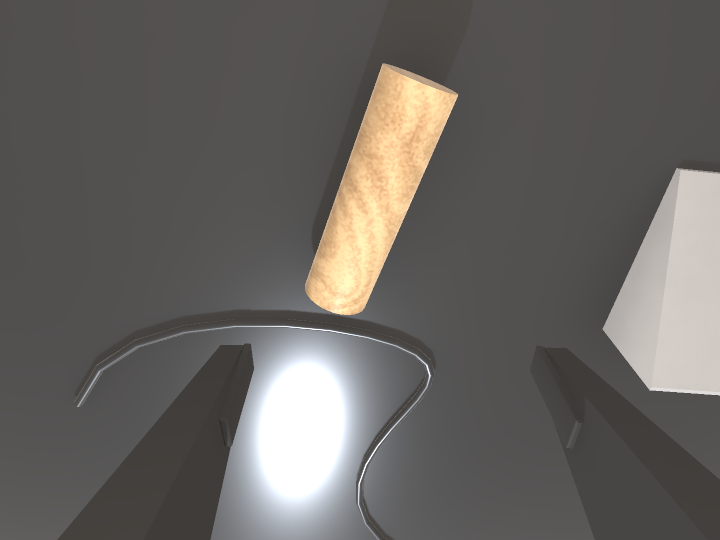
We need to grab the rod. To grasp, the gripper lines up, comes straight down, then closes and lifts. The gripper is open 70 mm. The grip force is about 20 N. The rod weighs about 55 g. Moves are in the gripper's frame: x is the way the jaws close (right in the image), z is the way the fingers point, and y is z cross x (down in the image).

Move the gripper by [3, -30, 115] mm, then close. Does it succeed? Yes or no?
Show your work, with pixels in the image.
Open fingertips: [305, 128] and [465, 130]
Their height above the table: 9 mm
Way in: clear.
The fingers overlap it by 24 mm from their tips.
Width at the pads: 35 mm
Once gripped, the pads press on it about 15° from head-on.
Weight: about 55 g
Center of mass: [372, 200], 32 mm horizontally from the middle of where it's gripped
The pads can hold that.
Answer: Yes

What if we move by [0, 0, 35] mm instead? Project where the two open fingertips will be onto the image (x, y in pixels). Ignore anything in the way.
[275, 281] and [494, 283]

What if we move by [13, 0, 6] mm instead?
[307, 340] and [574, 343]

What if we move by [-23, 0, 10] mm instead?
[172, 330] and [434, 332]

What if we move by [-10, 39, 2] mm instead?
[232, 451] and [468, 452]

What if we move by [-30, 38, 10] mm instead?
[174, 427] and [399, 429]

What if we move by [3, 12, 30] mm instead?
[285, 321] and [503, 323]

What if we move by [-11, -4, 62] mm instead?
[256, 234] and [448, 236]

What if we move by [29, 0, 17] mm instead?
[367, 316] and [612, 318]
